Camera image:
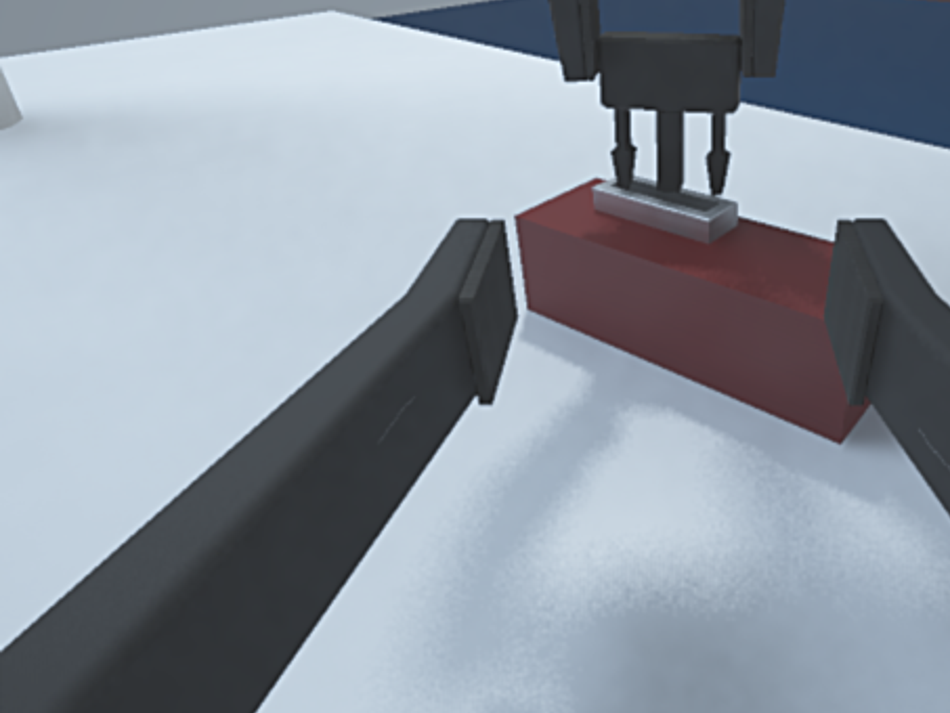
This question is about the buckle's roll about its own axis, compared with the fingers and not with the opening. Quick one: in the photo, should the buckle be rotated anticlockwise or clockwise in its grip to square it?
It should be rotated anticlockwise in its grip.

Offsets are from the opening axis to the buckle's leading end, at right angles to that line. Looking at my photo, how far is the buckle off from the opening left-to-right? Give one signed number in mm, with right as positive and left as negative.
+2.4 mm

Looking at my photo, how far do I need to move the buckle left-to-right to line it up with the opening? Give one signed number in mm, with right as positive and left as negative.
-2.4 mm

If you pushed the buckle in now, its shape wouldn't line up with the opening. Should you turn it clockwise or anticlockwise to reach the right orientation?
Turn it clockwise.

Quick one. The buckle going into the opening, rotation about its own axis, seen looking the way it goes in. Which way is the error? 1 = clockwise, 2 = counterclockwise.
2

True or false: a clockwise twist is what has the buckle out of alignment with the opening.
False
